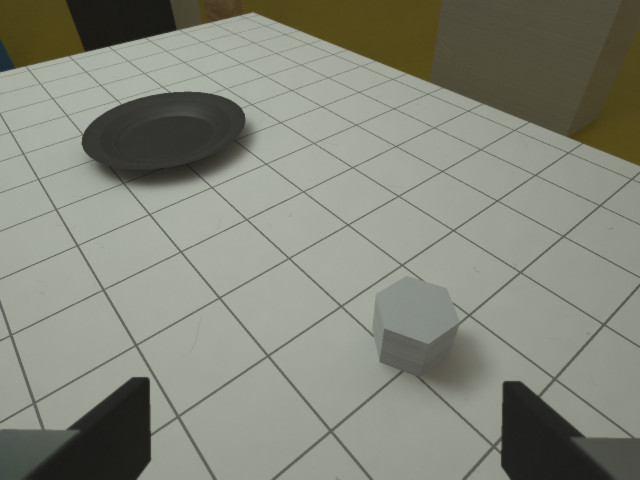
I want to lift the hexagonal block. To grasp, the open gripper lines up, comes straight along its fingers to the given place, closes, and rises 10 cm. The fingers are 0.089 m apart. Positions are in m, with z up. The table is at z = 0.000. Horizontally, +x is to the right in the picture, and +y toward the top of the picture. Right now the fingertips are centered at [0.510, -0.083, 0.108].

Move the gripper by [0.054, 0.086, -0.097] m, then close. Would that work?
Yes
